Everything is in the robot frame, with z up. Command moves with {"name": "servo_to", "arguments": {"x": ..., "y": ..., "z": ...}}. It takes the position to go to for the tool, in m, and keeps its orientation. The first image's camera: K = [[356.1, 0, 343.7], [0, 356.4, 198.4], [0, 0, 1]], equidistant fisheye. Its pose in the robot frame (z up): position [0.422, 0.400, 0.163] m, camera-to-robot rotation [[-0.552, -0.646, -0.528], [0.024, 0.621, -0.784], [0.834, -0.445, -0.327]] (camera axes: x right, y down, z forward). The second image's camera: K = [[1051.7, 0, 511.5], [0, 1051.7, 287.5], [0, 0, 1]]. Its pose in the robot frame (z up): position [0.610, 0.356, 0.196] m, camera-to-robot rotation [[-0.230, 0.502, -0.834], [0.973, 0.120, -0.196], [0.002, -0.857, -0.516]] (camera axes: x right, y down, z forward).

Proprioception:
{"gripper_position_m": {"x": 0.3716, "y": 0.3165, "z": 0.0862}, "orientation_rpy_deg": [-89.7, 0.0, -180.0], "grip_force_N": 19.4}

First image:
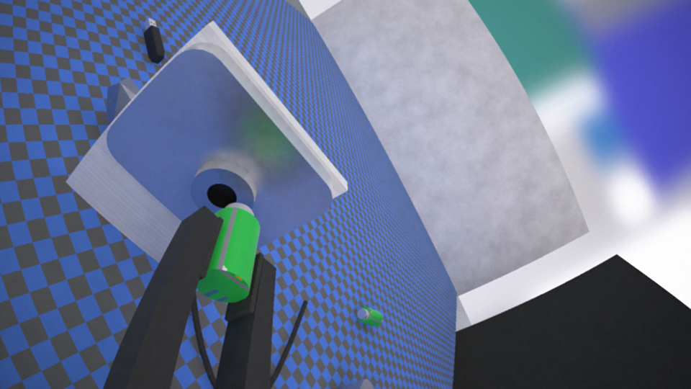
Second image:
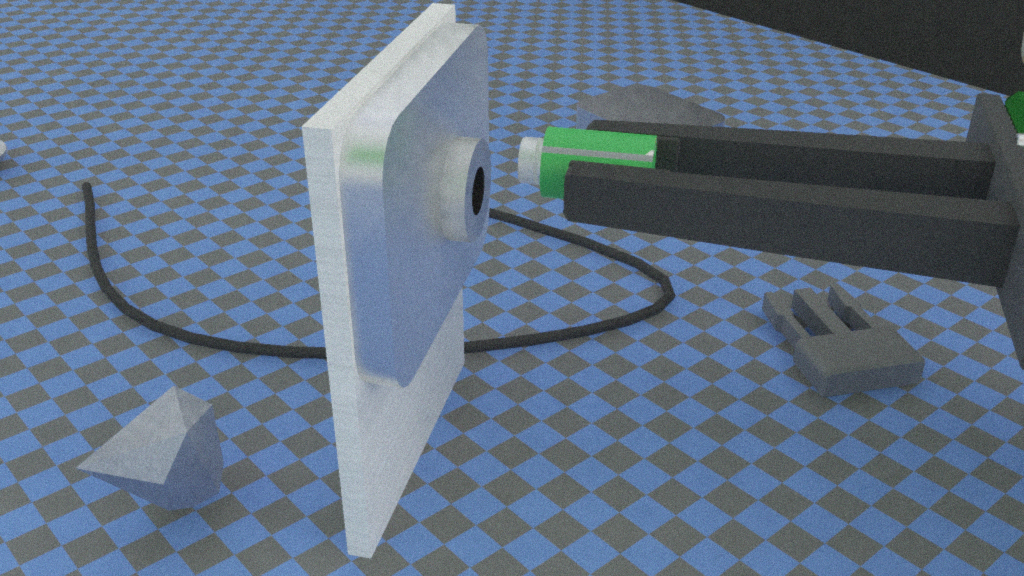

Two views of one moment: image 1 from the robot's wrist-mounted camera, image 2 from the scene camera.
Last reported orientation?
[-89.7, 0.0, -180.0]
